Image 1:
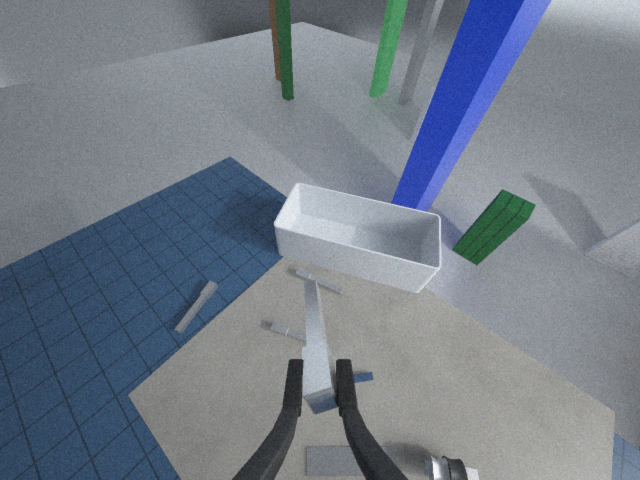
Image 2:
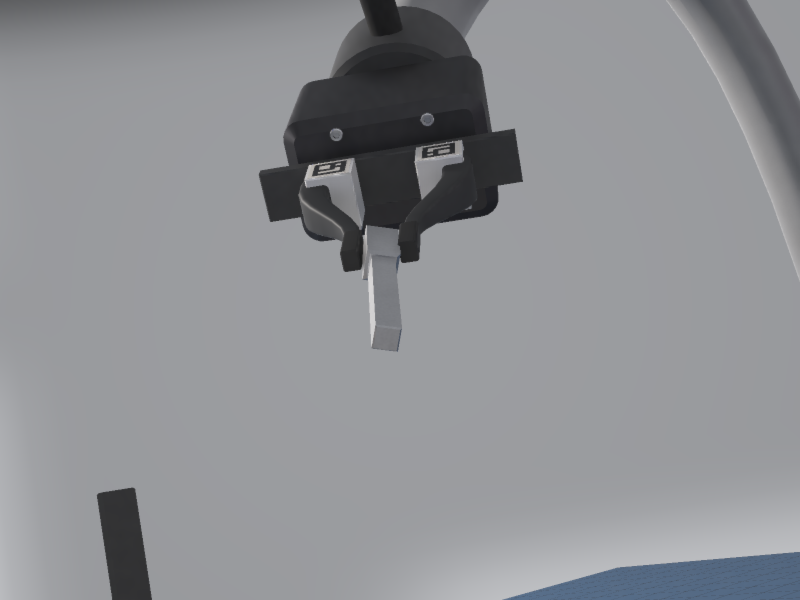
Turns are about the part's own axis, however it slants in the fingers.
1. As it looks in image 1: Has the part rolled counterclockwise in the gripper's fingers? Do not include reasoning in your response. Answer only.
Yes

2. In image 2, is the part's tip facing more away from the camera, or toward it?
Toward
